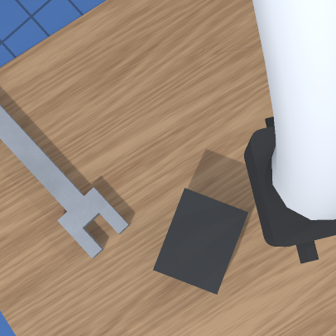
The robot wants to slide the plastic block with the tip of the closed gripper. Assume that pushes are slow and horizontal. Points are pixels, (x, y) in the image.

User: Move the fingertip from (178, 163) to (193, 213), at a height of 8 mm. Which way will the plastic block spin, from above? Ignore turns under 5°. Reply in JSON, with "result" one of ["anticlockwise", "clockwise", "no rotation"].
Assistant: {"result": "no rotation"}
